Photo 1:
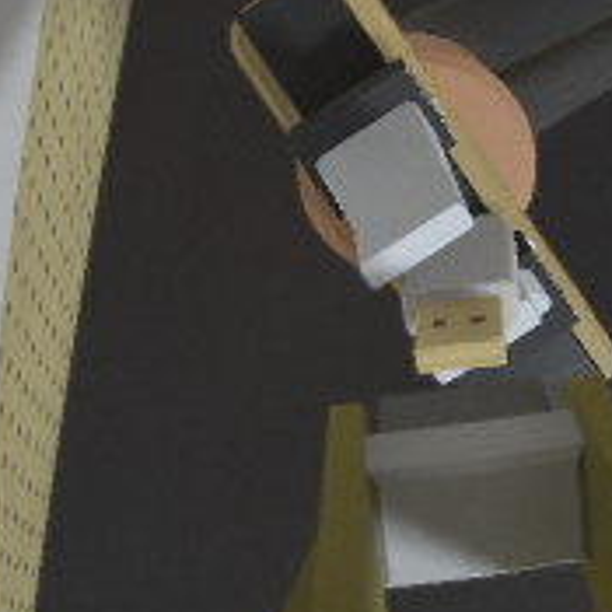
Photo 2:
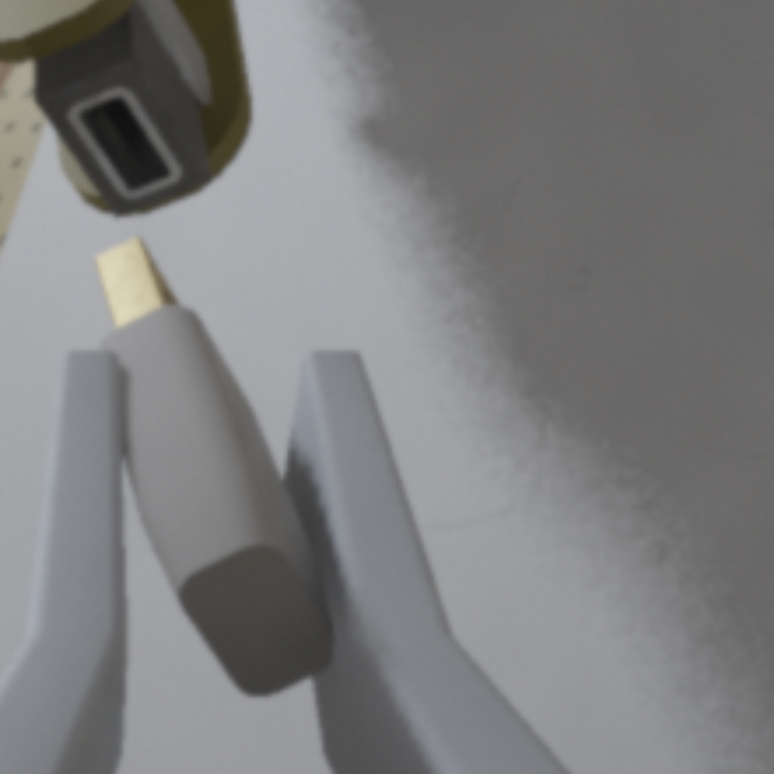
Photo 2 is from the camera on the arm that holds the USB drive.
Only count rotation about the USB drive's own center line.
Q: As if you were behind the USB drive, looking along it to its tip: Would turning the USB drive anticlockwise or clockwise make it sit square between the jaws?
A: clockwise

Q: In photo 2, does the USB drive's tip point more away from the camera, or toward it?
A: away

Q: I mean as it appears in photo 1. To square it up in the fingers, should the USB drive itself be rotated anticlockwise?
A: yes

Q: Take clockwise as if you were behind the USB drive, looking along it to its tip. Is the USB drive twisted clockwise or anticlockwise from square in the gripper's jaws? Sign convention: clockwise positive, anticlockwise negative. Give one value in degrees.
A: -26.4

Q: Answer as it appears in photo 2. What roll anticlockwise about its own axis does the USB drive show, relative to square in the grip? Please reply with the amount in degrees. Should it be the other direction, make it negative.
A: 26.4
